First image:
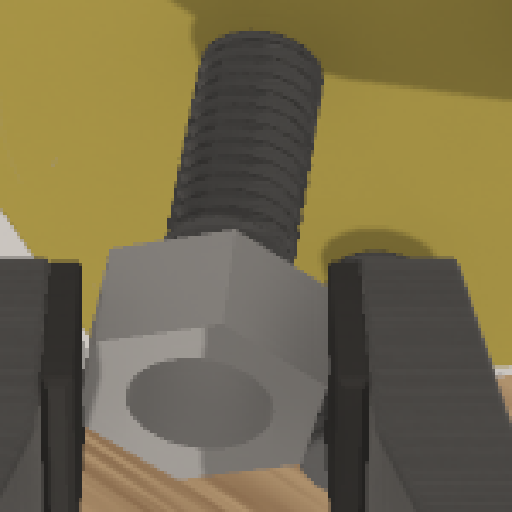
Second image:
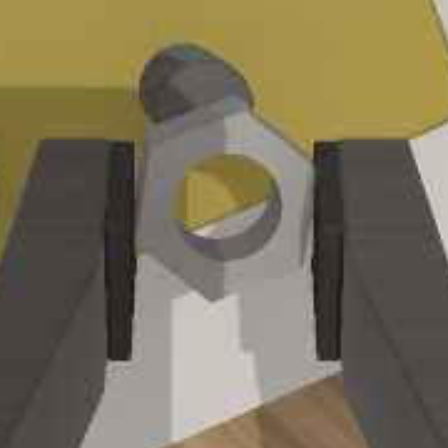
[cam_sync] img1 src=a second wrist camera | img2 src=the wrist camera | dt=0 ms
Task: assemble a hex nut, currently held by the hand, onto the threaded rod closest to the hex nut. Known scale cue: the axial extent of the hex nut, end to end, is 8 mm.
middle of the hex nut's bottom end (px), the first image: (212, 307)
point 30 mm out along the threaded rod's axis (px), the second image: (255, 148)
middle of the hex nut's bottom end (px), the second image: (218, 187)
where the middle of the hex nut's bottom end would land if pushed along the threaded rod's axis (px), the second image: (205, 173)
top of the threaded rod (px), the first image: (227, 261)
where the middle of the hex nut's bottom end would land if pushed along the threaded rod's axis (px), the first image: (230, 208)
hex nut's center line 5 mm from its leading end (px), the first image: (205, 363)
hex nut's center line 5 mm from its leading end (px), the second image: (223, 199)
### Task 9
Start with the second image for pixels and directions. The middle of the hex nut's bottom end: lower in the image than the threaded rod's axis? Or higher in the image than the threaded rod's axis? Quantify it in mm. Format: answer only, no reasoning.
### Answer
lower, 6.7 mm
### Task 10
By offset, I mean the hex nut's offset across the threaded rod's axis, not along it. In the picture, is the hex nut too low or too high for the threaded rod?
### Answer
It's too low in the picture.
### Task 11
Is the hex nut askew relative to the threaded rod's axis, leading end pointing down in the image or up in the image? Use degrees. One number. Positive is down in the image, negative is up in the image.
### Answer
-4
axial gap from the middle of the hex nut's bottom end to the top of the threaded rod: 8.8 mm
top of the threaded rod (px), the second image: (206, 107)
